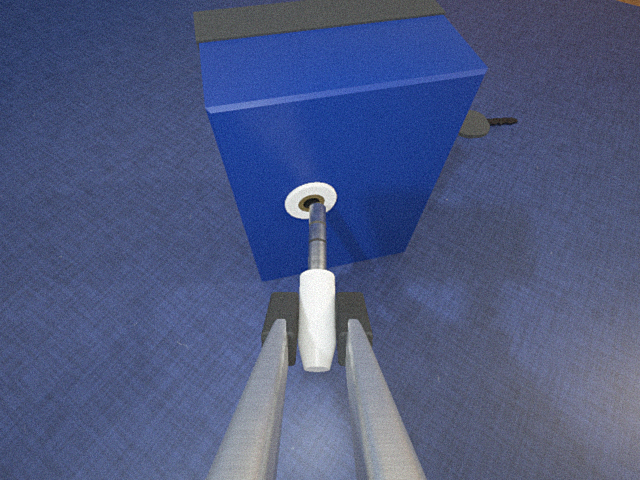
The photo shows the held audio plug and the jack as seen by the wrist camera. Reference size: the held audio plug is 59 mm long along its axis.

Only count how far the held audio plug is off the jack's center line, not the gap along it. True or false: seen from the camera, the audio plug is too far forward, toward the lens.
True
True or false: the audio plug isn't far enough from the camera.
True
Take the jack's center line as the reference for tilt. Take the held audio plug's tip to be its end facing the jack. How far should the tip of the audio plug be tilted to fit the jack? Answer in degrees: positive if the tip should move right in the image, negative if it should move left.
-13°
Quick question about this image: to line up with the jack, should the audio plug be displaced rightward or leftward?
It should be displaced leftward.
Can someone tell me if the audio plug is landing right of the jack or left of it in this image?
It's landing right of it.
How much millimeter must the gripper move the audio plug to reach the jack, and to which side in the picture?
2 mm to the left
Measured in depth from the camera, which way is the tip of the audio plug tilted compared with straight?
Away from the camera
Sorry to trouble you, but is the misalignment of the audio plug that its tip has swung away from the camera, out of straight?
Yes
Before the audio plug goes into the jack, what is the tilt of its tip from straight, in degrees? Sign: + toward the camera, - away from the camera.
-3°
